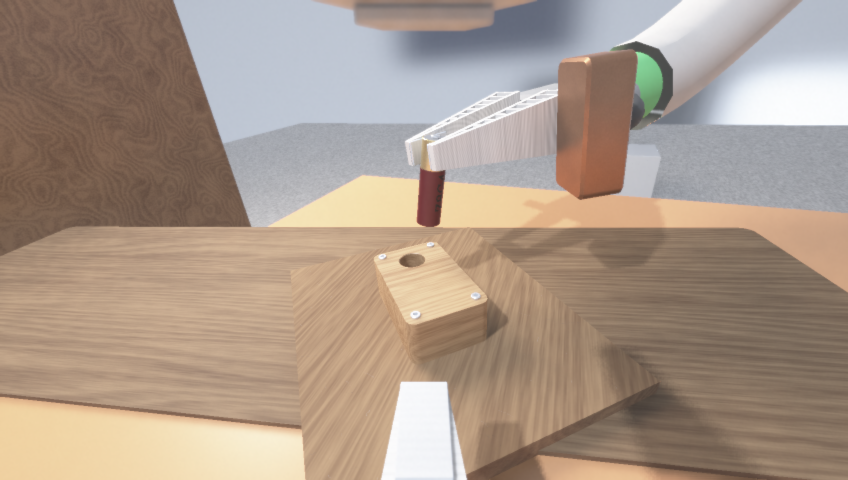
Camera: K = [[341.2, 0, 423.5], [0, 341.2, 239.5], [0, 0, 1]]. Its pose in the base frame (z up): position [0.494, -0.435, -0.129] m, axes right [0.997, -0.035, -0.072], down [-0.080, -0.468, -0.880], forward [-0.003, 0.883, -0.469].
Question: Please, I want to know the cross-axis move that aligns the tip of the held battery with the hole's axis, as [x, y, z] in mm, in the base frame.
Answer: [-11.5, -8.0, 0.0]

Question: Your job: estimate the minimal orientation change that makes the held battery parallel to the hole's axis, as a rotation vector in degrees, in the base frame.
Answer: [-2, -8, 0]

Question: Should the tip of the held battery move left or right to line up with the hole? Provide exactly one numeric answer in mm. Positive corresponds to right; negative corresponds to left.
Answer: -12

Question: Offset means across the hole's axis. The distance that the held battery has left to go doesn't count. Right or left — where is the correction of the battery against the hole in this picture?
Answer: Left

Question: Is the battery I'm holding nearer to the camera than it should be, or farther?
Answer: It's farther than it should be.

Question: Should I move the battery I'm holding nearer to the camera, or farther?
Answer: I should move it nearer.

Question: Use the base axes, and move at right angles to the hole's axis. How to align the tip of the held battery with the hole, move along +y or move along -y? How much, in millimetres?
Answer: -y, 8 mm

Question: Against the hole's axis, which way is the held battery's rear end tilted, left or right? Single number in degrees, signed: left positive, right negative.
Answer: -8

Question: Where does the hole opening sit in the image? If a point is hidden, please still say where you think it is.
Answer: (412, 259)

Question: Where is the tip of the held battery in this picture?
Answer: (428, 222)

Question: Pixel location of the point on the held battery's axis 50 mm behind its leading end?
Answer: (435, 137)

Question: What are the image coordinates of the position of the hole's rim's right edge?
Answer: (425, 258)

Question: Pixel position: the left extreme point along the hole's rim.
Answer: (399, 261)

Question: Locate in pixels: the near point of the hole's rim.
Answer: (412, 266)

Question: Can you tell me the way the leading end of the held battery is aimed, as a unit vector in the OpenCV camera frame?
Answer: [-0.07, 0.87, 0.49]

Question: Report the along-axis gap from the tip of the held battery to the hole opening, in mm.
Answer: 21 mm

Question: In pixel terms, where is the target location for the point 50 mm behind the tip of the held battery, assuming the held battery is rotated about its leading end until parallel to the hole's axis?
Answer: (422, 137)

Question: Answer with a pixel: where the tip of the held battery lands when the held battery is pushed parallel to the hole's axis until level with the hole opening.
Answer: (430, 251)

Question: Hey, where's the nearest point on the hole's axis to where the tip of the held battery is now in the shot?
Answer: (409, 229)
